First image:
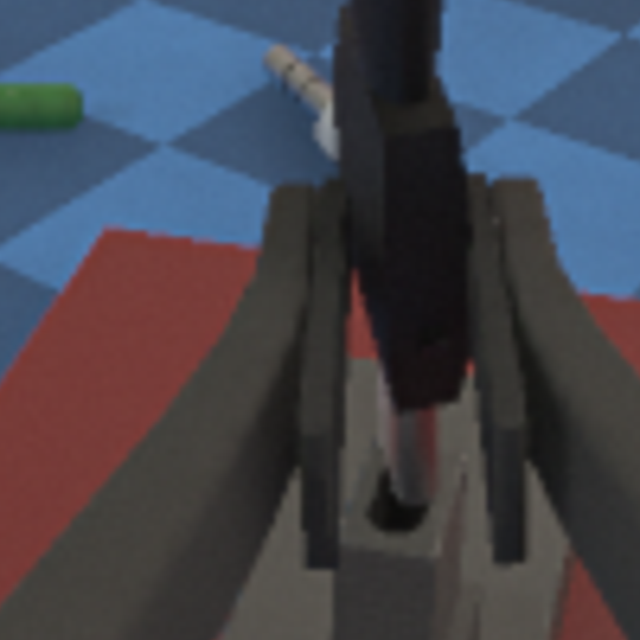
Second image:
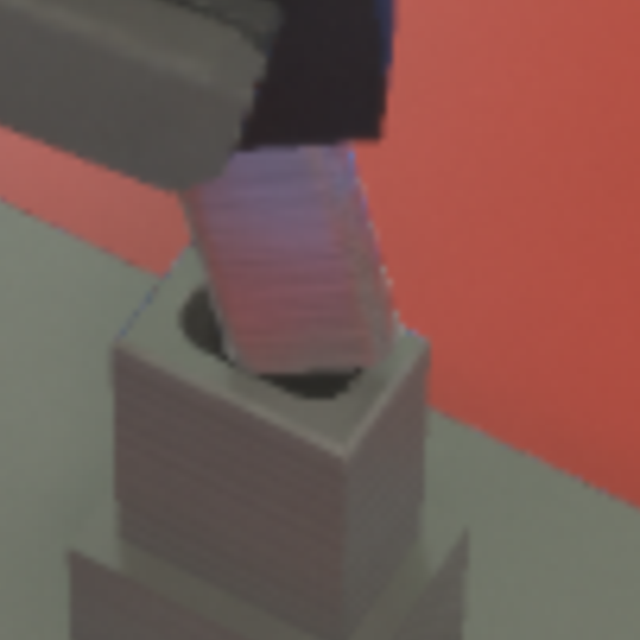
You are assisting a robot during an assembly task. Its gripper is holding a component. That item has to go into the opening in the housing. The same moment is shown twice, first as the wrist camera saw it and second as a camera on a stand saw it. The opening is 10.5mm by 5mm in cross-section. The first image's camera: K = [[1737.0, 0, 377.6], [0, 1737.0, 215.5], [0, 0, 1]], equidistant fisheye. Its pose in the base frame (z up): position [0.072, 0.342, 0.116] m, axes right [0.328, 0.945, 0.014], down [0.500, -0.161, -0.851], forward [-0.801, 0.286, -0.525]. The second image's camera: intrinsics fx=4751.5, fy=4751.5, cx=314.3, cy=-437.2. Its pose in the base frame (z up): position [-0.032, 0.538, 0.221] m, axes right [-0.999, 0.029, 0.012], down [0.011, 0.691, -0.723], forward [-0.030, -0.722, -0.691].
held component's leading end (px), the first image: [409, 464]
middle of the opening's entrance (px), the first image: [402, 494]
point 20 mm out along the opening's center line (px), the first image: [408, 308]
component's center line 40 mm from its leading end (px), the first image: [399, 135]
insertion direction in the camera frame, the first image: [-0.01, 0.85, 0.53]
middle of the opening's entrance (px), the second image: [271, 337]
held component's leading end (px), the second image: [315, 345]
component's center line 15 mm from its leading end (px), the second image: [256, 144]
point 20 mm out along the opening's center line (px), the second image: [273, 95]
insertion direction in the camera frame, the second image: [-0.01, 0.72, 0.69]
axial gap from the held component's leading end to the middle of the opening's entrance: 1.2 mm
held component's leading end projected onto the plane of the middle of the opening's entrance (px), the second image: [315, 358]
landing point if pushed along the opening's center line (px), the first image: [409, 474]

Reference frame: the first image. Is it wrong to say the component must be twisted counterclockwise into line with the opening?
Yes

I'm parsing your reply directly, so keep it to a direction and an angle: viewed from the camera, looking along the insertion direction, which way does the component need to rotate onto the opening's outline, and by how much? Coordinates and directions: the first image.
clockwise 25°

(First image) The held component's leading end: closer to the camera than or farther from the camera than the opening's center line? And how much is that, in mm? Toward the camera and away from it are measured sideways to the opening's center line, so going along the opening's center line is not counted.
farther, 2.7 mm

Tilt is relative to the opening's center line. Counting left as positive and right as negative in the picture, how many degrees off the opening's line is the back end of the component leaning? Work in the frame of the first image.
2°

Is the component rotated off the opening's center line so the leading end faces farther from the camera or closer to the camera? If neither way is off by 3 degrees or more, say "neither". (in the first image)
farther

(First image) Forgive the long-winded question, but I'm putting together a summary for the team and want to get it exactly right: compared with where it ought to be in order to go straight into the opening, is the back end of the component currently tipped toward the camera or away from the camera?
Toward

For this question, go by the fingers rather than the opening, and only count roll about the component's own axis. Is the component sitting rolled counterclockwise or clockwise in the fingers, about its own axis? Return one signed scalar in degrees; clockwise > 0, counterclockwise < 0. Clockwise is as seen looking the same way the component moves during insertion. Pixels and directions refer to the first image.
-12

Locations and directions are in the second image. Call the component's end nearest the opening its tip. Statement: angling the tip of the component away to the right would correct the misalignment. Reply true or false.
false

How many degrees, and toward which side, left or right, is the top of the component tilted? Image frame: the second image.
12 degrees, left
